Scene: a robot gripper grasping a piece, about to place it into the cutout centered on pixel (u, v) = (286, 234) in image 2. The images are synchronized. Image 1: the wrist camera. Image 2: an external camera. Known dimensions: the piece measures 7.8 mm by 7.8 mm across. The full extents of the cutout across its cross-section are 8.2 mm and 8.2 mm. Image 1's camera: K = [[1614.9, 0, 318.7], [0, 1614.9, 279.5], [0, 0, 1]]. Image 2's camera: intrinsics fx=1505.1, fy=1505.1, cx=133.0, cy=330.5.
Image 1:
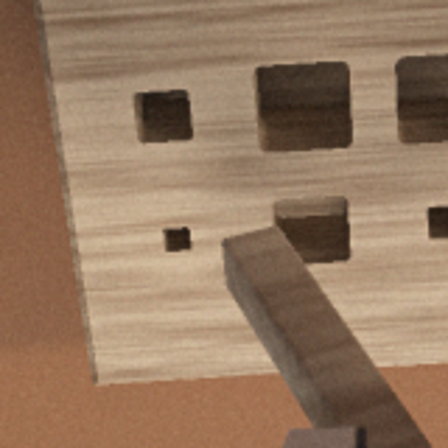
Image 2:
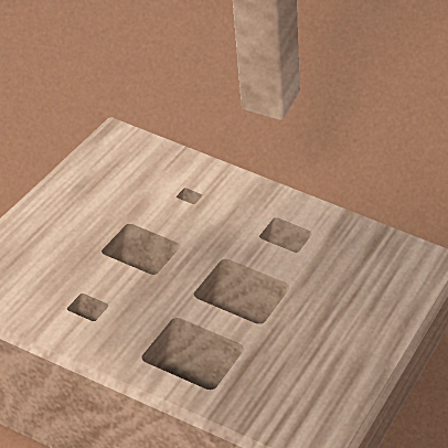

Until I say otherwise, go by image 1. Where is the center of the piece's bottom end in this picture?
(252, 256)

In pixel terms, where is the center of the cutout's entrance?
(163, 116)

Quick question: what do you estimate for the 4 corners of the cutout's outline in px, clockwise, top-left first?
(131, 92), (188, 89), (193, 140), (138, 144)

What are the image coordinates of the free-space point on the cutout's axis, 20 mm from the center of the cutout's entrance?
(155, 178)

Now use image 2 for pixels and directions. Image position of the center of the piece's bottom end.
(270, 98)

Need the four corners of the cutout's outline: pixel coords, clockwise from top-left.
(274, 216), (313, 232), (297, 253), (257, 237)

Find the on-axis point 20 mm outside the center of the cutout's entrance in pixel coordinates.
(307, 146)

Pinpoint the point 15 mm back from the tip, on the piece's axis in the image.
(266, 34)

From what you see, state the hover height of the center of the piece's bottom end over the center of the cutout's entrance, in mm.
35

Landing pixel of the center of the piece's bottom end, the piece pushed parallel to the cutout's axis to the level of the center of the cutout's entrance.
(236, 259)

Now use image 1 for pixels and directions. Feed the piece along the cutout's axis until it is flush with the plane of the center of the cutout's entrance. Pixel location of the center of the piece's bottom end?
(253, 140)

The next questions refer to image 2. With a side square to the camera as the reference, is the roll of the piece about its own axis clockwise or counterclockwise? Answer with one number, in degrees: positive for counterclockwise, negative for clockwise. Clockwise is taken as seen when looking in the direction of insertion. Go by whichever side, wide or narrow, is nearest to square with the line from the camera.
-27

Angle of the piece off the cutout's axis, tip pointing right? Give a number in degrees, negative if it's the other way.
10

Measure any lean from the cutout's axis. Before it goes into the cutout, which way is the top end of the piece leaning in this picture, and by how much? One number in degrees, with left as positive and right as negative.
10°

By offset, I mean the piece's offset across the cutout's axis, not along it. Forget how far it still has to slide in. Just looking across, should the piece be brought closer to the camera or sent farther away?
farther away

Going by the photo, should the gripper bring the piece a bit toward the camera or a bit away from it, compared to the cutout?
A bit away from the camera, 11 mm.

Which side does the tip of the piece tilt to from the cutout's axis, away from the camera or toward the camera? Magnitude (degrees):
18 degrees away
